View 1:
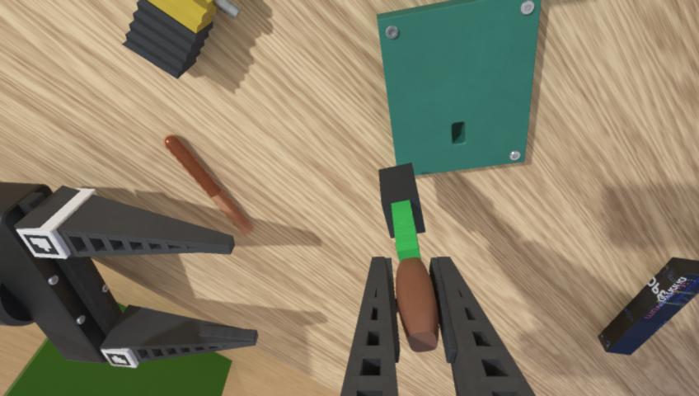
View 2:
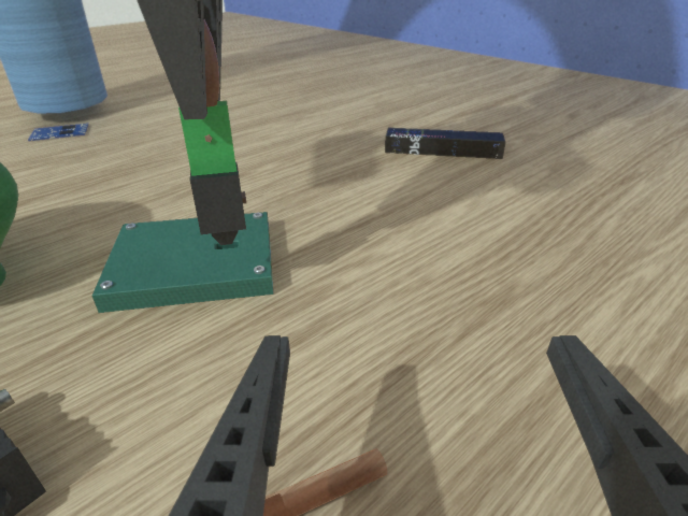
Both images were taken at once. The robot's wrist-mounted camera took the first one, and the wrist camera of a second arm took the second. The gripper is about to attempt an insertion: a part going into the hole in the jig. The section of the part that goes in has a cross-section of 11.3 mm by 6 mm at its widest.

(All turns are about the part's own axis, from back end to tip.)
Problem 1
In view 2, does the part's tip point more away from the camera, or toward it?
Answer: Away
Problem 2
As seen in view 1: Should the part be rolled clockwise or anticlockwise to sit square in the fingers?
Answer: Clockwise
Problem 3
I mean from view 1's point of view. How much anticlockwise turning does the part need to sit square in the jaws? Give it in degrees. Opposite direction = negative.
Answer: -14
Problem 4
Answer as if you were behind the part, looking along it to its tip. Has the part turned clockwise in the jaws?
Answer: No
